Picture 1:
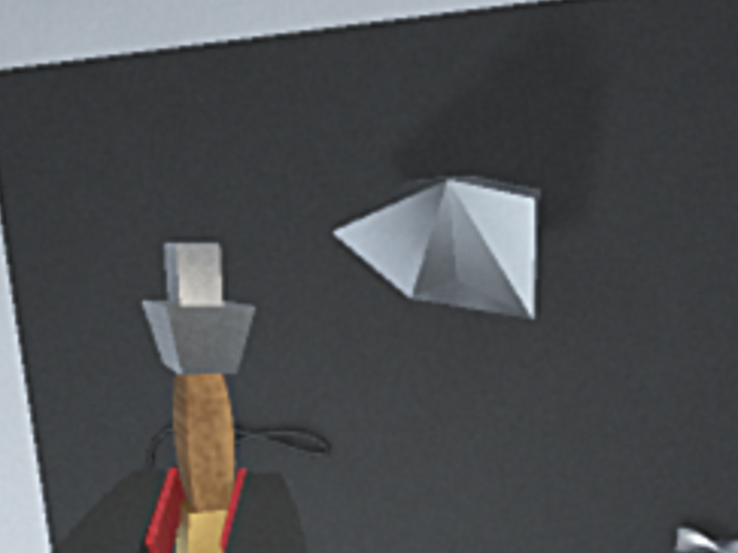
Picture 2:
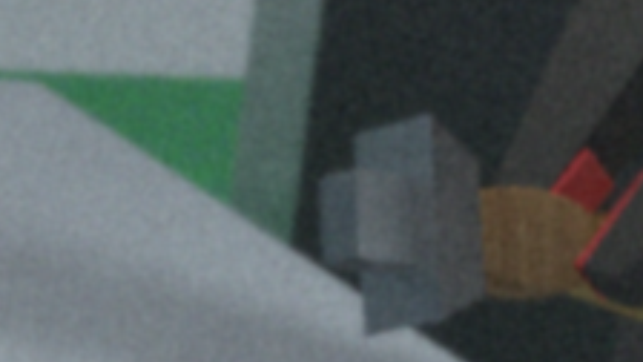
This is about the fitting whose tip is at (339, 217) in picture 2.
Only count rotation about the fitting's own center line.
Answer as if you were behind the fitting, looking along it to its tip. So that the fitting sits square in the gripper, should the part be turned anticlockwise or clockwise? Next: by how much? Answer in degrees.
Anticlockwise, 27°

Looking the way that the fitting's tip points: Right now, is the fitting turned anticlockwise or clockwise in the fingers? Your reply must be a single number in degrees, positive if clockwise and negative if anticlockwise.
+27
